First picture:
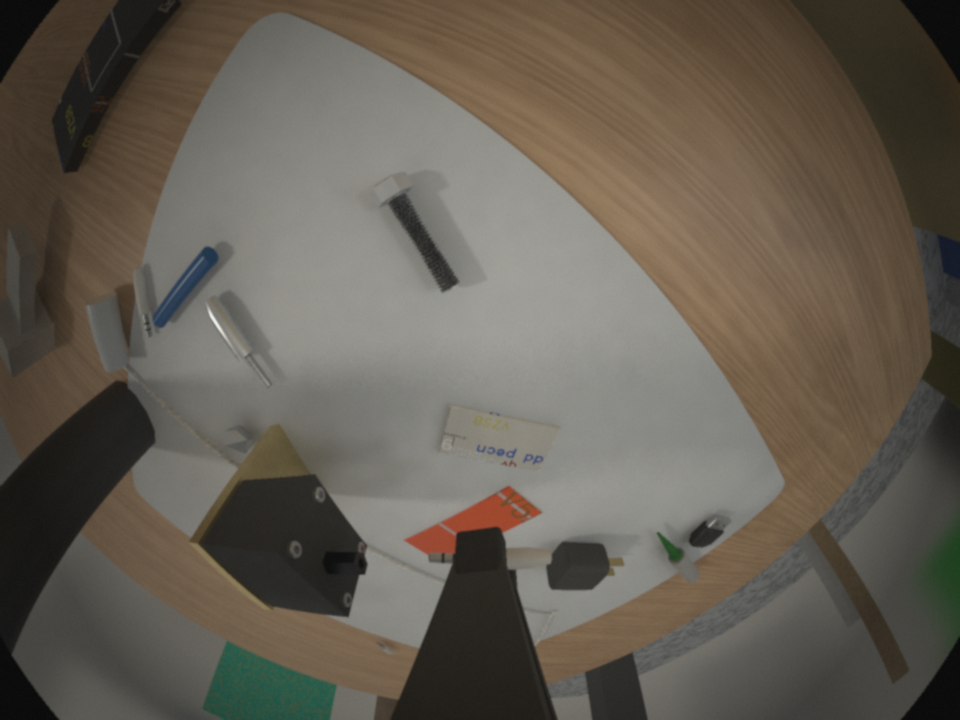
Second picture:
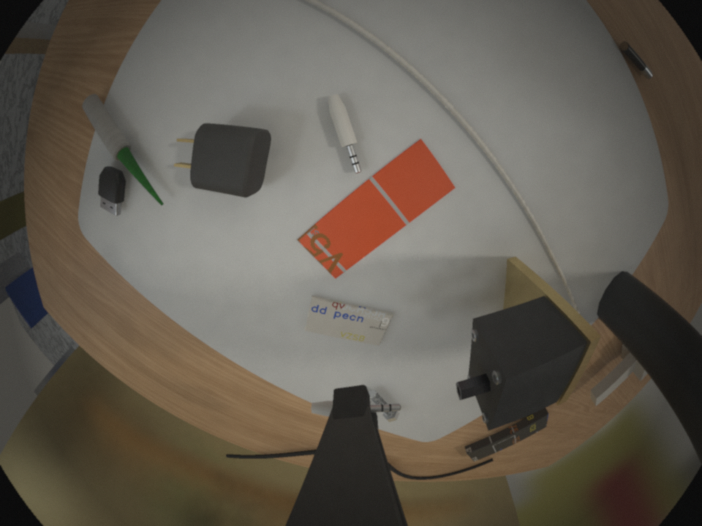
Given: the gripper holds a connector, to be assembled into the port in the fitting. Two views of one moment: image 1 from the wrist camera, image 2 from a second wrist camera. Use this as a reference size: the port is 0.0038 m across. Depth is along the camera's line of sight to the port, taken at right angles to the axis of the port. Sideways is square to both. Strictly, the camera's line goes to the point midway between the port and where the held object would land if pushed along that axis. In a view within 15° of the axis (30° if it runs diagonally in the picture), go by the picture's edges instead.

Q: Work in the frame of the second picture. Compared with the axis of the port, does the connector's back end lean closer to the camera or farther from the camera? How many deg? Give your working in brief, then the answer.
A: Tip at (400, 407)
30 mm back along its center line: (332, 408)
If it were straight, that would be at (334, 415)
The difference has a component of 3.8 px closer to the camera
At about 0.62 px/mm, that's 3.8 / 0.62 = 6.1 mm
Its back end leans asin(6.1 / 30) = 12° that way, so its tip points farther from the camera
Final answer: Closer, 12°

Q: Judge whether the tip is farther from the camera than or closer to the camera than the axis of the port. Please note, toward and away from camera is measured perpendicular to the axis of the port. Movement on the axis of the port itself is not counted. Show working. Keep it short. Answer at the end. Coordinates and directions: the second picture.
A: The second picture: tip at (400, 407), port at (458, 391)
The first picture: tip at (428, 557), port at (361, 563)
Let g be the gap along the axis, d the offset away from the second picture's camera, and s the offset downward in the second picture
s ≈ 1.0 mm
In the second picture it looks 26.3 mm out along the axis: 0.98 g + 0.19 d = 26.3
In the first picture it looks -1.2 mm across the axis (down is positive): -0.9 d + 0.44 s = -1.2
Solving: g = 26.5 mm, d = 1.8 mm
Final answer: Farther

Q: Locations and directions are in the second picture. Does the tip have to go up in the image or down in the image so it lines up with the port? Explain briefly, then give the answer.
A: Tip at (400, 407), port at (458, 391)
Gap along the axis ≈ 26.4 mm
Pushed straight in, it lands at (458, 393)
Its miss has a component of 2.3 px down in the image
Scale that way ≈ 2.15 px/mm
Offset = 2.3 / 2.15 = 1.1 mm
Final answer: Up
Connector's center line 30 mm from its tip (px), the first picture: (522, 558)
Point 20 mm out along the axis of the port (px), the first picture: (412, 562)
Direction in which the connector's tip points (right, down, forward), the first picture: [-1.00, 0.01, 0.01]
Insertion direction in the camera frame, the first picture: [-0.97, 0.22, 0.11]
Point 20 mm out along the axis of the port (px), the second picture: (414, 401)
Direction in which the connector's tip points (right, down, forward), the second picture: [1.00, -0.01, -0.01]
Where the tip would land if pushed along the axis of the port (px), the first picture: (358, 560)

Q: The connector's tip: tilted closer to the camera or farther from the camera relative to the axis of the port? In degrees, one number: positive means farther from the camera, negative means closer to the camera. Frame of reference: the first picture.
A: -11

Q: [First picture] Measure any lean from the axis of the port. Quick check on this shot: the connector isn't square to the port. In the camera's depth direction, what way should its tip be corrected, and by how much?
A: Away from the camera, 11°
